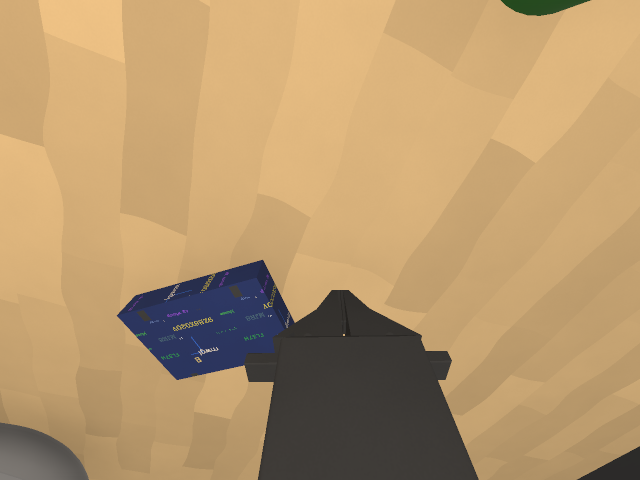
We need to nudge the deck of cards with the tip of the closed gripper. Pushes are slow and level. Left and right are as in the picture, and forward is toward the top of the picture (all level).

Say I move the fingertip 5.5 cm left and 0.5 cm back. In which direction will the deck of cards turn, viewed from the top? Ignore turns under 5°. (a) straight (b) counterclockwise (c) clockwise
b

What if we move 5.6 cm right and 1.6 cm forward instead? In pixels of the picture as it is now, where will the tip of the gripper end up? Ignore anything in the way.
(434, 274)

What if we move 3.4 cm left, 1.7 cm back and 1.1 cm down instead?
(289, 303)

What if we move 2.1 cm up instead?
(342, 321)

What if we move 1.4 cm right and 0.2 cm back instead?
(362, 298)

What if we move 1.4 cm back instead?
(339, 312)
